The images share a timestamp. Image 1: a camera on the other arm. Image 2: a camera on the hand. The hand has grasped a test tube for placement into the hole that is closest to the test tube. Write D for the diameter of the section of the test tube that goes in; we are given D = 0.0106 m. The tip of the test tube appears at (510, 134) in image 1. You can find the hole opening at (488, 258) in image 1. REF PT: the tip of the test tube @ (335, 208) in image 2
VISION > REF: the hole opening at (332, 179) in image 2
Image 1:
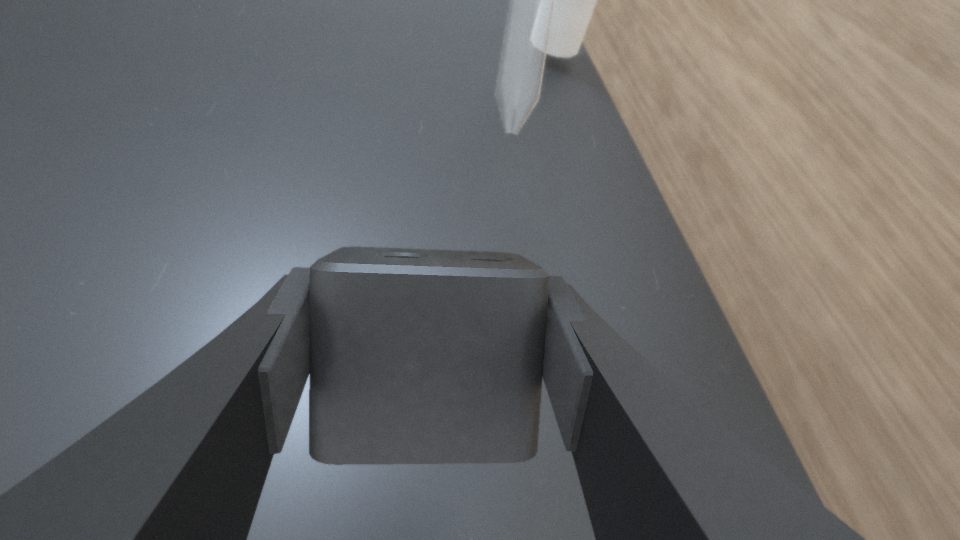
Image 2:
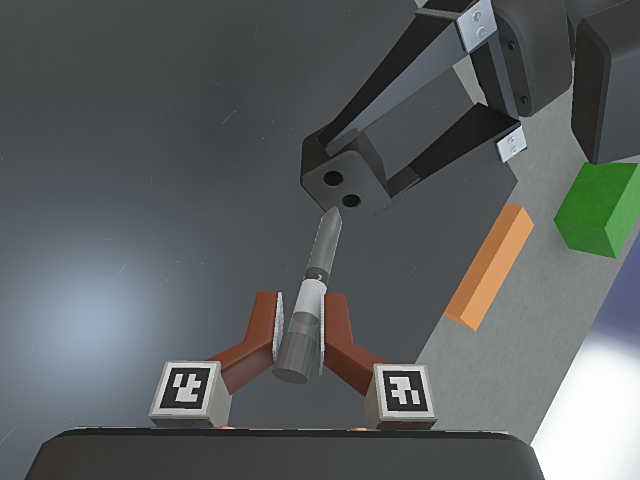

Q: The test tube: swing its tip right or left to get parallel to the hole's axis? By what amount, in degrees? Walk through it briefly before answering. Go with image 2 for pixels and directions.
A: Tip at (335, 208)
50 mm back along its center line: (314, 285)
If it were straight, that would be at (338, 288)
The difference has a component of 23.9 px left
At about 2.34 px/mm, that's 23.9 / 2.34 = 10.2 mm
Its rear end leans asin(10.2 / 50) = 12° that way, so its tip points right
Answer: 12 degrees left

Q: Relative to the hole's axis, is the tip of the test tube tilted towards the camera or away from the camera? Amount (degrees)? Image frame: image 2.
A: 2 degrees away

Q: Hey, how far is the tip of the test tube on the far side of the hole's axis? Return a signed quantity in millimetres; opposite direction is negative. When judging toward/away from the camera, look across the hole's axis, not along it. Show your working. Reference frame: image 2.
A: Image 2: tip at (335, 208), hole at (332, 179)
Image 1: tip at (510, 134), hole at (488, 258)
Let g be the gap along the axis, d the offset away from image 2's camera, and s the offset to the right in image 2
s ≈ 0.6 mm
In image 2 it looks 15.0 mm out along the axis: 0.62 g + 0.79 d = 15.0
In image 1 it looks 29.3 mm out along the axis: 0.99 g + 0.04 d - 0.1 s = 29.3
Solving: g = 29.8 mm, d = -4.4 mm
Answer: -4.4
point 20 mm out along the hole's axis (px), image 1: (492, 176)
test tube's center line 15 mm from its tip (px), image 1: (520, 73)
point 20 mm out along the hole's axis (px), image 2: (333, 202)
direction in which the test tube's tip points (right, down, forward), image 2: [0.21, -0.72, 0.66]
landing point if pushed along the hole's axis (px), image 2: (333, 173)
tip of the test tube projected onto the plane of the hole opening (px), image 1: (503, 259)

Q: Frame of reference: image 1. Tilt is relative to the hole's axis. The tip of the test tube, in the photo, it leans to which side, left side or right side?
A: left

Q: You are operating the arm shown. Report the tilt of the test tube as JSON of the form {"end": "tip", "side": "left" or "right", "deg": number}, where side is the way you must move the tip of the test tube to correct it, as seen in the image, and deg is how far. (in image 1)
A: {"end": "tip", "side": "right", "deg": 6}
